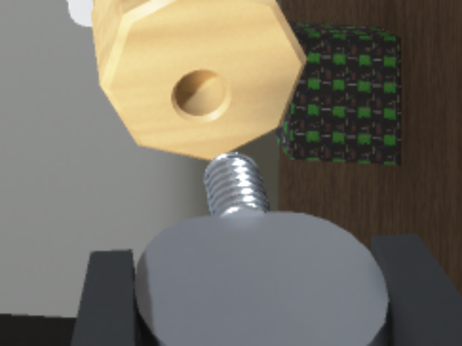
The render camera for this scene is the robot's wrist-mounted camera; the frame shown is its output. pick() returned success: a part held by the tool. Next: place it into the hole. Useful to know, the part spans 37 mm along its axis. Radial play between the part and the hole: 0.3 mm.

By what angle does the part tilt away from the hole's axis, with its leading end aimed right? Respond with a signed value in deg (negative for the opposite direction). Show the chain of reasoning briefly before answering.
Leading end at (232, 174)
30 mm back along its center line: (266, 334)
If it were straight, that would be at (285, 332)
The difference has a component of 19.4 px left
At about 7.28 px/mm, that's 19.4 / 7.28 = 2.7 mm
Its rear end leans asin(2.7 / 30) = 5° that way, so its leading end points right
Answer: 5

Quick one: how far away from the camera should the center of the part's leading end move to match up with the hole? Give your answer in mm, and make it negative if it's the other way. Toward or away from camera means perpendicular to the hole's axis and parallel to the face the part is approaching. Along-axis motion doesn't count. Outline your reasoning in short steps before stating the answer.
Leading end at (232, 174), hole at (201, 96)
Gap along the axis ≈ 25.9 mm
Pushed straight in, it lands at (201, 84)
Its miss has a component of 11.4 px toward the camera
Scale that way ≈ 4.22 px/mm
Offset = 11.4 / 4.22 = 2.7 mm
Answer: 2.7

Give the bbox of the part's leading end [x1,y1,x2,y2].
[204, 151, 259, 197]

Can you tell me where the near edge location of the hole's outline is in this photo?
(194, 75)

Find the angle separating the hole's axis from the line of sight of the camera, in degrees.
37

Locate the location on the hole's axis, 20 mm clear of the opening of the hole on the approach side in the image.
(224, 164)

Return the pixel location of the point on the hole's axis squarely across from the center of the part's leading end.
(231, 188)
